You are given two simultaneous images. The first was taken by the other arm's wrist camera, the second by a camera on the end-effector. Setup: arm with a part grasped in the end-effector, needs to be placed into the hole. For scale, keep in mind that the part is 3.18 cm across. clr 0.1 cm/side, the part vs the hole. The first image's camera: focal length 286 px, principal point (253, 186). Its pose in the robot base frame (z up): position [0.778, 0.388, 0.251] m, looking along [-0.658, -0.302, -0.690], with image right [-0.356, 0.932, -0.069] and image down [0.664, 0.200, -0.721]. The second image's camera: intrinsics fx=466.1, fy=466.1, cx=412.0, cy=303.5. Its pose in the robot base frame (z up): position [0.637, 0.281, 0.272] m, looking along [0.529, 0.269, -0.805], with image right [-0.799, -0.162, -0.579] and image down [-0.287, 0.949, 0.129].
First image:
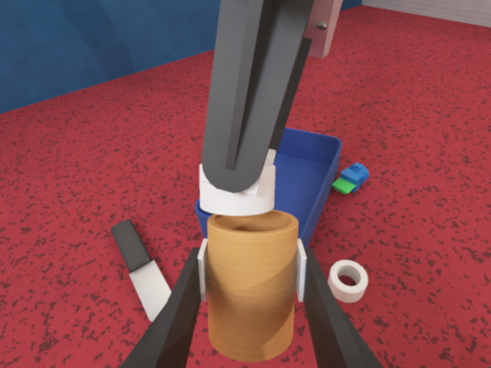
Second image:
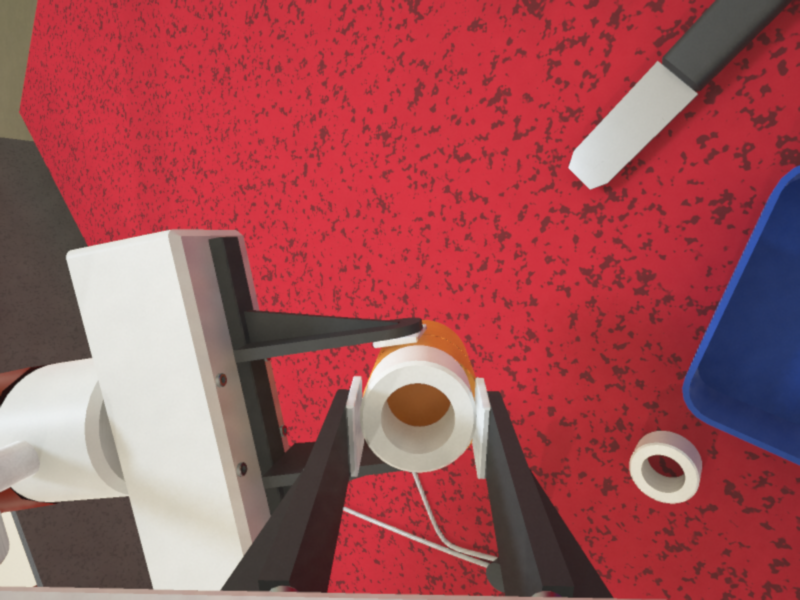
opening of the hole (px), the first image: (253, 218)
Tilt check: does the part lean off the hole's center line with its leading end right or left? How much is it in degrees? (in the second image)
0°
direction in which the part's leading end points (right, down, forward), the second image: [0.03, -0.15, 0.99]
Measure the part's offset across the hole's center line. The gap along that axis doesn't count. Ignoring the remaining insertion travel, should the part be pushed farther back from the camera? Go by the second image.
Yes.
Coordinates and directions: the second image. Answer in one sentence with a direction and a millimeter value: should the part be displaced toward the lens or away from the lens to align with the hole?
It should be displaced 7 mm away from the lens.
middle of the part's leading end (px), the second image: (419, 395)
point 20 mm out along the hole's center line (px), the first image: (253, 173)
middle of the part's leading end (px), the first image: (237, 205)
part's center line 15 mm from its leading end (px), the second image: (418, 414)
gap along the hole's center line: 6 mm
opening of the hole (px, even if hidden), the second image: (422, 410)
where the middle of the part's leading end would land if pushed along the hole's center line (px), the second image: (419, 389)
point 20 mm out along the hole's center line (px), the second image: (421, 436)
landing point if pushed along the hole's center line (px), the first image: (237, 218)
